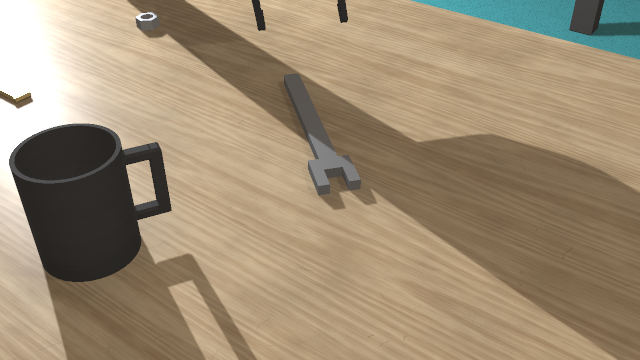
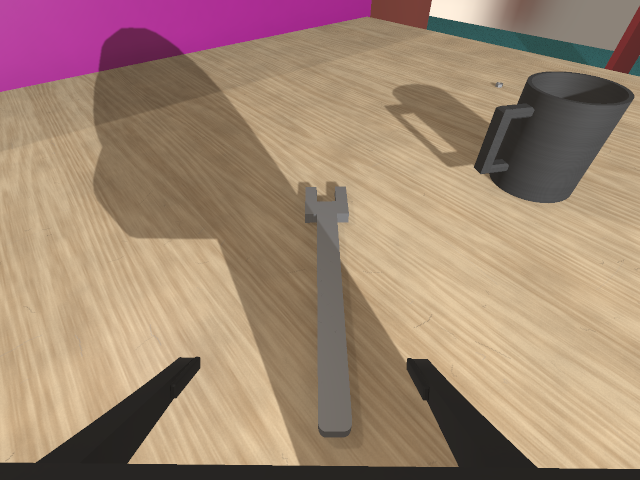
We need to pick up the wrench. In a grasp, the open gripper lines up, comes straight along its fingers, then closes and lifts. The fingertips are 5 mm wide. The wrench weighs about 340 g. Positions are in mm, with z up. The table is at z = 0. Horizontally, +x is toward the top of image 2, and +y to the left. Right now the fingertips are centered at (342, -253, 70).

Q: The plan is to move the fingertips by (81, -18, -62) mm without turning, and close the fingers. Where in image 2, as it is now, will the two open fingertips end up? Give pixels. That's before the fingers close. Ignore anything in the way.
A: (278, 291) and (393, 291)

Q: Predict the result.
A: It's held firmly, and lifts cleanly.

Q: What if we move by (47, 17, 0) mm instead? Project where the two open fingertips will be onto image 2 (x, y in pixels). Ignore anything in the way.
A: (191, 271) and (354, 272)

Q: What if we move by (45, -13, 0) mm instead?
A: (251, 274) and (416, 274)

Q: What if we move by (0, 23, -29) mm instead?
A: (167, 390) and (344, 392)
